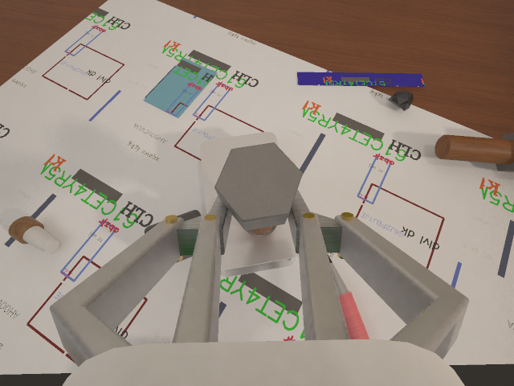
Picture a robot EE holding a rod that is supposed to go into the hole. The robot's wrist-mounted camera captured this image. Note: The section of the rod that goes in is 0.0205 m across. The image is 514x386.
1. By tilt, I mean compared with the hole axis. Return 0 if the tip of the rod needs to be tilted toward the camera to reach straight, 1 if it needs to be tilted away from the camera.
0
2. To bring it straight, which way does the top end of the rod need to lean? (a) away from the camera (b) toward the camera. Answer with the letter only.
a
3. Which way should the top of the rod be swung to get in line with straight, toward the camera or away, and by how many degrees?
Away from the camera, 6.2°
